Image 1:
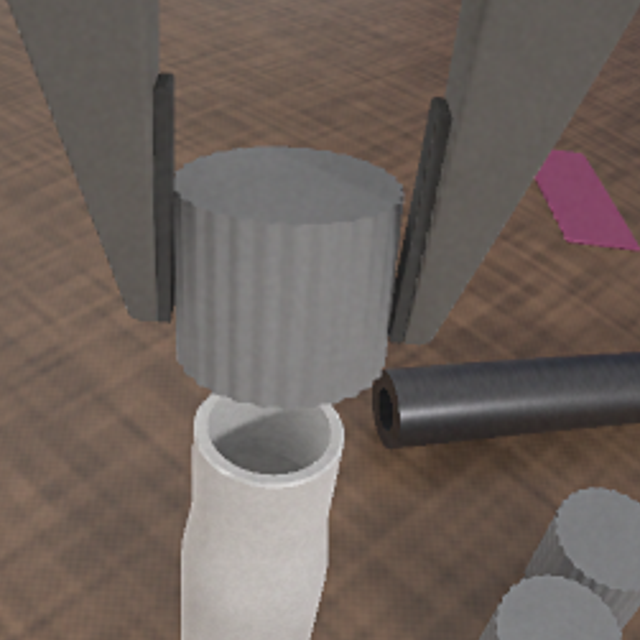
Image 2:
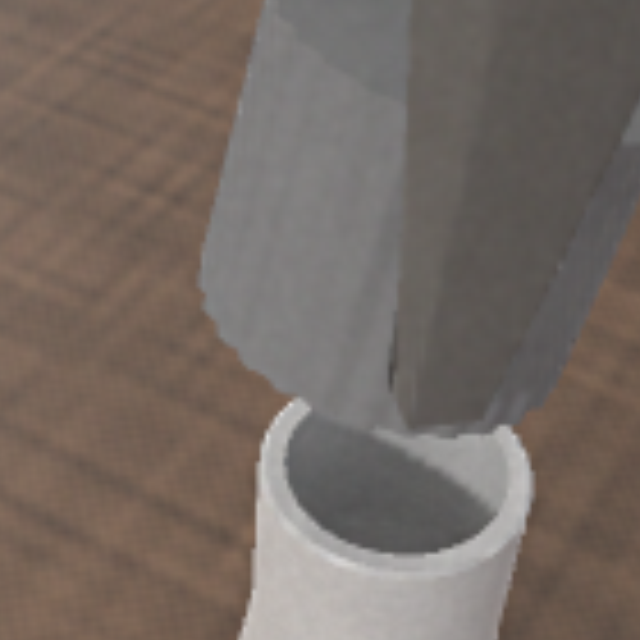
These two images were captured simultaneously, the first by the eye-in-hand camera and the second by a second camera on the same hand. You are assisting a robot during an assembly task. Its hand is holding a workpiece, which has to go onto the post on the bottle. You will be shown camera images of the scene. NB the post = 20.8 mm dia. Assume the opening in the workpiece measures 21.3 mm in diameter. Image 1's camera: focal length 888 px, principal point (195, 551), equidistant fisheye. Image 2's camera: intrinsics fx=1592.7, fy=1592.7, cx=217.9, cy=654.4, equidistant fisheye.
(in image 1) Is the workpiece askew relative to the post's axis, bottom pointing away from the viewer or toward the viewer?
toward
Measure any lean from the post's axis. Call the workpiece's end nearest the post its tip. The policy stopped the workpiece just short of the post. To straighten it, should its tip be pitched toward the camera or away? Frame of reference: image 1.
Its tip should be pitched away from the camera.
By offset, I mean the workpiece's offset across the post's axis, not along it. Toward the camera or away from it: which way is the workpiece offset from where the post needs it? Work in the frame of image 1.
Toward
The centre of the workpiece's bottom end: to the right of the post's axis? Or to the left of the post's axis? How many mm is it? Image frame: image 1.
0.4 mm right
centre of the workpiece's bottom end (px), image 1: (281, 350)
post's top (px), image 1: (269, 427)
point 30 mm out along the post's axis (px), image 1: (288, 248)
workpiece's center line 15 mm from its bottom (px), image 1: (285, 236)
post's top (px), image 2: (397, 466)
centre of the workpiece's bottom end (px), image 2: (383, 308)
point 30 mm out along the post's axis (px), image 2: (443, 146)
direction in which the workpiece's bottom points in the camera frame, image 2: [-0.19, 0.62, 0.76]
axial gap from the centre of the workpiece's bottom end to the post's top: 16.8 mm
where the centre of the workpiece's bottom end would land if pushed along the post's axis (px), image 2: (363, 473)
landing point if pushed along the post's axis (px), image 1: (270, 442)
